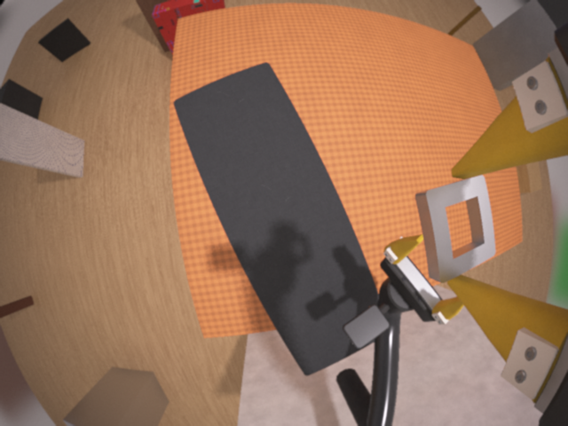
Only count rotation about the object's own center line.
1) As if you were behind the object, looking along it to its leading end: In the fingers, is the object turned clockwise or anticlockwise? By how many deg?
anticlockwise, 16°
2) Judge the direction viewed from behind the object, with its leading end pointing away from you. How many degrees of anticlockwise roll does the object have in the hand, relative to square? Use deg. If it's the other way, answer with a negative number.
16
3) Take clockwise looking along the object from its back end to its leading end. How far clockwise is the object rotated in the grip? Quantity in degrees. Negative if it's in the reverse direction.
-16
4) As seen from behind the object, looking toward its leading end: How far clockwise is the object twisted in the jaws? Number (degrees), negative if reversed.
-16
